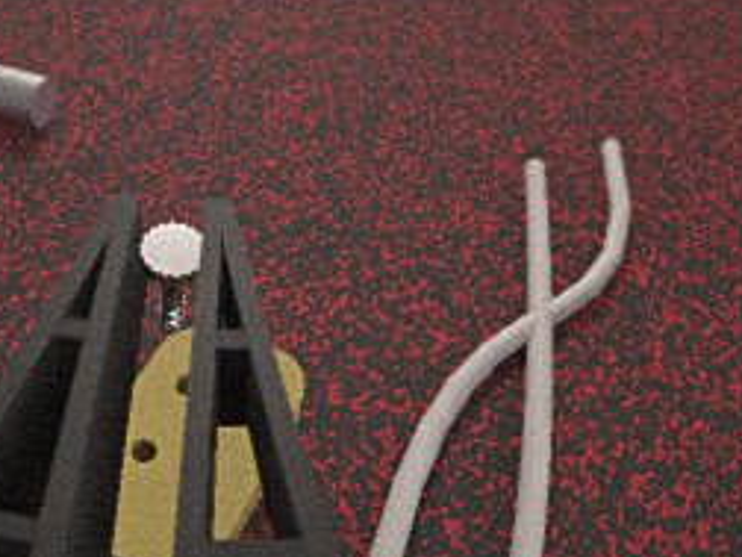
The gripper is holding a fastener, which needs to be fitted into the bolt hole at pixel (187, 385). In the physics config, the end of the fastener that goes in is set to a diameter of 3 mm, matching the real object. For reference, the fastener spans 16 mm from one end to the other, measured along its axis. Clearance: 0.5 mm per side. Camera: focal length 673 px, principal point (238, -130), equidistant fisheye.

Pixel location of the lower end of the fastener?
(171, 320)

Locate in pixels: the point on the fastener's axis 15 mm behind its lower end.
(173, 255)

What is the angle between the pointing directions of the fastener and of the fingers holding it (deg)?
85 deg

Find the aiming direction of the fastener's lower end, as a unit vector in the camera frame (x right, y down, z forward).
[-0.09, 0.92, 0.38]

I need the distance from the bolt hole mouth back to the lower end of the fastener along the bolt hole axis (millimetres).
33.4 mm

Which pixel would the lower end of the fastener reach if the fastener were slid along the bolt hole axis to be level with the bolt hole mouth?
(184, 429)

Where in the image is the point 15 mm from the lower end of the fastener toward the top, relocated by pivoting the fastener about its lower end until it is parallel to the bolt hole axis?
(163, 244)

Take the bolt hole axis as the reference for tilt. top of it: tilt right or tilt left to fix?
left

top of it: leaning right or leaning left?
right

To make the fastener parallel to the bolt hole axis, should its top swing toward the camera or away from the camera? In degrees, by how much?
away, 6 deg

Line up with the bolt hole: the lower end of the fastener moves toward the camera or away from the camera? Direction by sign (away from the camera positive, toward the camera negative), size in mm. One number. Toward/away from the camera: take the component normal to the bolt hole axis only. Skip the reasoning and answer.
8.8

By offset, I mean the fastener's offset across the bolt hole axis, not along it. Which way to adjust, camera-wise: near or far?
Far.
